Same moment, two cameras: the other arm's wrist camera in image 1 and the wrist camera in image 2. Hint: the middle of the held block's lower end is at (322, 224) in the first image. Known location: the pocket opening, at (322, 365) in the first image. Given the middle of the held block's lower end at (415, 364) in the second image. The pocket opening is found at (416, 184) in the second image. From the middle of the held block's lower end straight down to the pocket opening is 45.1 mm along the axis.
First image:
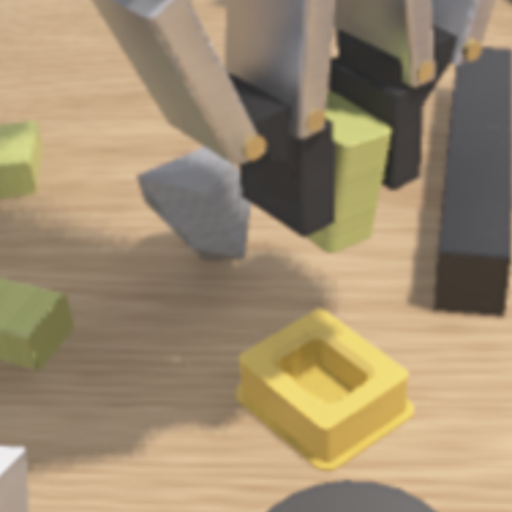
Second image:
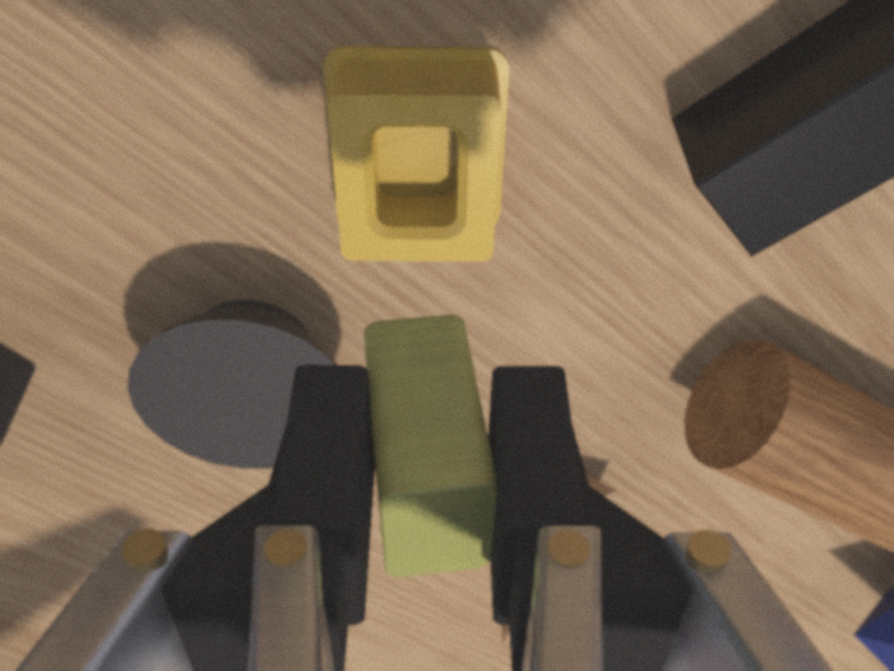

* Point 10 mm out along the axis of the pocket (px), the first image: (321, 336)
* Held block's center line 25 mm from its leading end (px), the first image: (336, 130)
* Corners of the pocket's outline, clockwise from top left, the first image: (273, 358), (317, 331), (373, 372), (328, 402)
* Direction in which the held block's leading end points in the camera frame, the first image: [-0.14, 0.69, 0.71]
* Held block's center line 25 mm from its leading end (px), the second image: (436, 511)
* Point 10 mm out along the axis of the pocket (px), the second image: (414, 217)
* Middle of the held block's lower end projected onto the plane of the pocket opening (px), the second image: (420, 187)
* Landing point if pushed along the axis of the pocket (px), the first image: (326, 365)
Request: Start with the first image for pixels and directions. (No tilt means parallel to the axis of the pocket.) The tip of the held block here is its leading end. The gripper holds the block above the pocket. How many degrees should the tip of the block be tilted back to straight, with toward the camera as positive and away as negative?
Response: -2°
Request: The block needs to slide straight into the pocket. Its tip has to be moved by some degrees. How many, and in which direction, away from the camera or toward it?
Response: 2 degrees, away from the camera.
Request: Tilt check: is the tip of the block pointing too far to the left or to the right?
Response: left
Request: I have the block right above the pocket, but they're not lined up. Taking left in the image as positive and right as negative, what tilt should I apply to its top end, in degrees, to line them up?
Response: 8°
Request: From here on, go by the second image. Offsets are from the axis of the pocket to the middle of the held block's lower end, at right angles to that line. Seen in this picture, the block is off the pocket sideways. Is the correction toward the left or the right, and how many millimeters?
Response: Toward the left, 0.8 mm
